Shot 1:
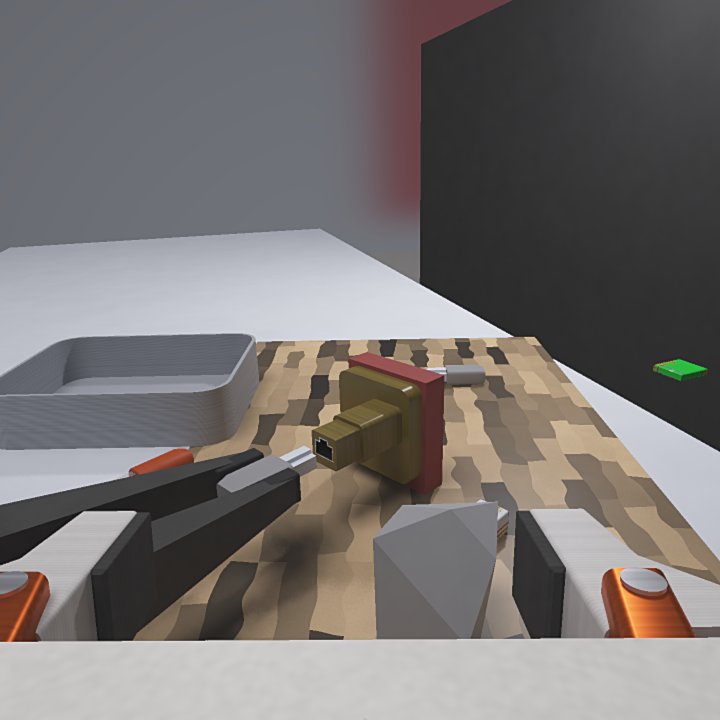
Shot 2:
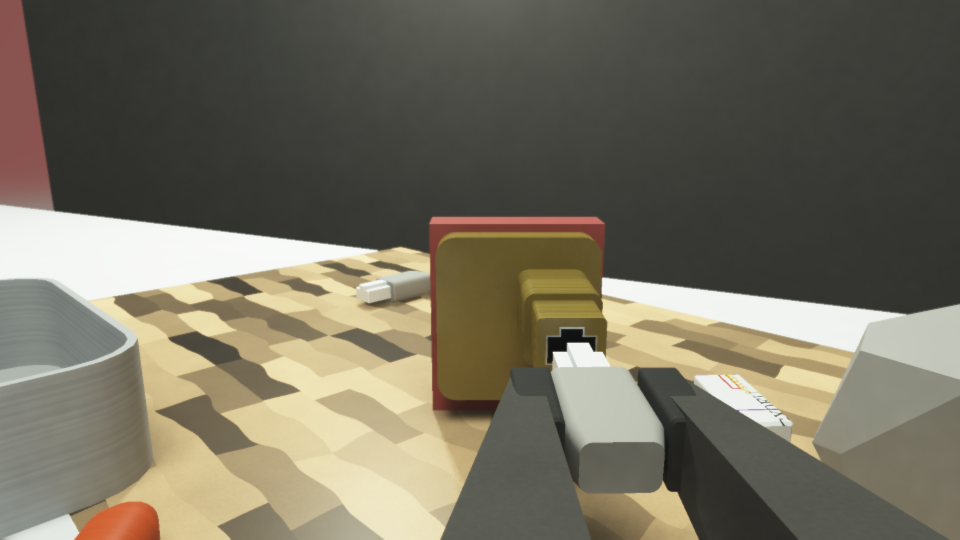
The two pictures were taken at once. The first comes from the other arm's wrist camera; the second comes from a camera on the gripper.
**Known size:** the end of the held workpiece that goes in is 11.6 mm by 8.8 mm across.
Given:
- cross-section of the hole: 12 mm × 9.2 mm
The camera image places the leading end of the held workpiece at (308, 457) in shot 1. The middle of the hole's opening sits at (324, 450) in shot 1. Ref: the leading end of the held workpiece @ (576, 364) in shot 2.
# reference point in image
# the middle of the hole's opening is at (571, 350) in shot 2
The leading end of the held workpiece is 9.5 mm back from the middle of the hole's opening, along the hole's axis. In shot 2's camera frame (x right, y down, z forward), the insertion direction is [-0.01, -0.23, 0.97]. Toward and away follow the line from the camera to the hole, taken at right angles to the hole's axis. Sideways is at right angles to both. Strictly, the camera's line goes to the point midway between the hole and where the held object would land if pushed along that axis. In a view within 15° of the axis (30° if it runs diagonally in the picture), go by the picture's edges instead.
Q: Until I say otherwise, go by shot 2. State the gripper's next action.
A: It's lined up and straight, so guide it straight in.
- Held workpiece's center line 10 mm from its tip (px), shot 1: (292, 465)
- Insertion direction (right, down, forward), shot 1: [0.71, -0.25, 0.65]
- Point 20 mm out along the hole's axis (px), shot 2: (584, 382)
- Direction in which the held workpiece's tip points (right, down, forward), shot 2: [-0.02, -0.24, 0.97]
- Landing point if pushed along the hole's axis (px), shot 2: (571, 350)
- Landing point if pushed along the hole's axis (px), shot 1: (323, 450)
